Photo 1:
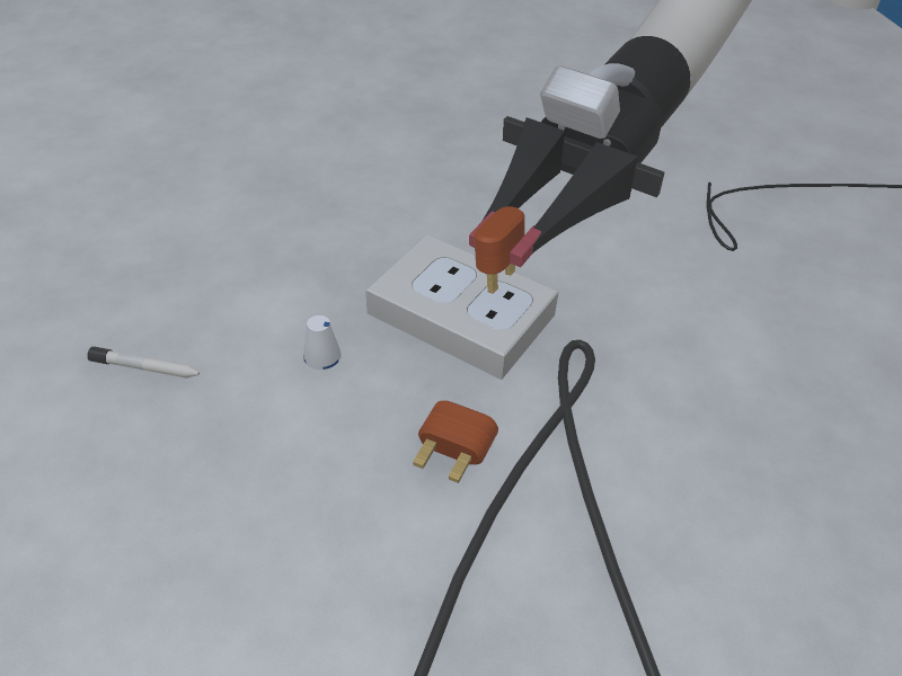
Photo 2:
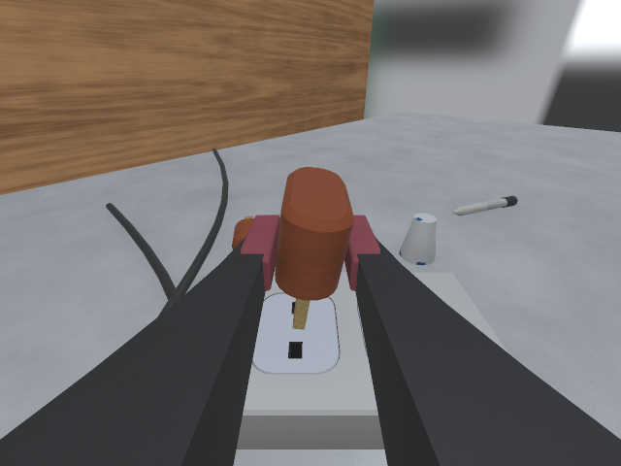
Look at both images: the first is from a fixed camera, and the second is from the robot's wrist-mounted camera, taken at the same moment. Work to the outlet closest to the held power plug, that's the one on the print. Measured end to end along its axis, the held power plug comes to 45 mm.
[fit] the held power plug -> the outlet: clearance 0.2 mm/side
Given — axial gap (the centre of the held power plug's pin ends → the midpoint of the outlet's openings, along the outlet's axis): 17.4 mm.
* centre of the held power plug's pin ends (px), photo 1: (501, 282)
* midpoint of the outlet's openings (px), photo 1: (500, 304)
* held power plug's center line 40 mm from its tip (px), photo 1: (499, 228)
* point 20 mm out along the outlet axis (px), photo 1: (502, 281)
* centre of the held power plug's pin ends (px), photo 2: (299, 299)
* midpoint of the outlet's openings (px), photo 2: (296, 327)
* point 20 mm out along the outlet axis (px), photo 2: (295, 290)
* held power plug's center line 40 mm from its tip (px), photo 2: (315, 204)
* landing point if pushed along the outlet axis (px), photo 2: (300, 331)
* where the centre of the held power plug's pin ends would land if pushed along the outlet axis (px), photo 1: (499, 301)
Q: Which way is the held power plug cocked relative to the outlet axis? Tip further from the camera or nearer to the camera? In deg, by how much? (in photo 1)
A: nearer, 5°
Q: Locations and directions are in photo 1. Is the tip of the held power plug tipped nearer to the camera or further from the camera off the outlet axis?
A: nearer
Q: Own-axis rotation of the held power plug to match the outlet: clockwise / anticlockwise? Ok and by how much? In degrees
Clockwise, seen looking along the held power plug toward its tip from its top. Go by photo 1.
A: 0°
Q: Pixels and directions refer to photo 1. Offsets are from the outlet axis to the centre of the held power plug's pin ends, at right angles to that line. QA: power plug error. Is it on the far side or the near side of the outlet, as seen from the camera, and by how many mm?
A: Far side, 3 mm
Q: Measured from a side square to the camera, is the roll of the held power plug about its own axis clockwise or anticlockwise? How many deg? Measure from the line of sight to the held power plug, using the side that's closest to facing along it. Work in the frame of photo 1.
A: clockwise, 32°
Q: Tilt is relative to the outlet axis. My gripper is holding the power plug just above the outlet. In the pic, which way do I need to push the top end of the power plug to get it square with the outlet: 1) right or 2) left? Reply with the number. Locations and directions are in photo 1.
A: 1
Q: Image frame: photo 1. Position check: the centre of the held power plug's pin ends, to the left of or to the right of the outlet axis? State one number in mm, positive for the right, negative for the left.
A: 0
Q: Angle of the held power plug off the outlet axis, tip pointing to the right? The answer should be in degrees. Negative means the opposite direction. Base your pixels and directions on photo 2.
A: -8
